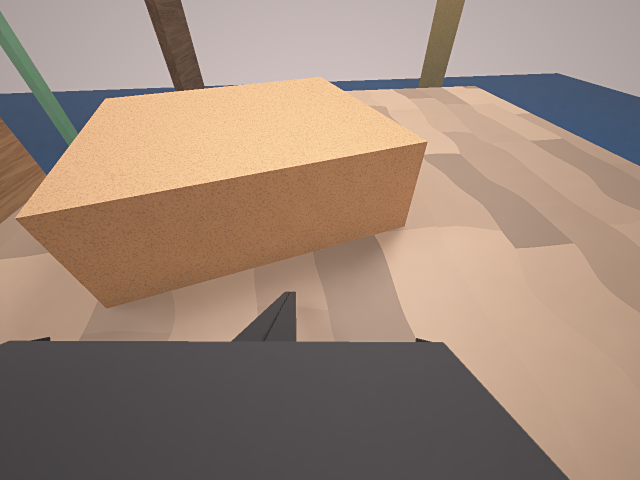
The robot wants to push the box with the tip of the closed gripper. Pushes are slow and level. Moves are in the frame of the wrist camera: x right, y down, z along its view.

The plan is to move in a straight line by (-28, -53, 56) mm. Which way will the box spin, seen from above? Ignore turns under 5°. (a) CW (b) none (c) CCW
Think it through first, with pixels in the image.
The push goes from (290, 295) to (264, 216).
In the image, it goes mostly up.
The center of mass is at (245, 158). Projected to the push's height, it's at (250, 184).
The push's line passes through the center of mass.
Pushing up, through the center of mass, slides it with almost no turn.
Answer: b
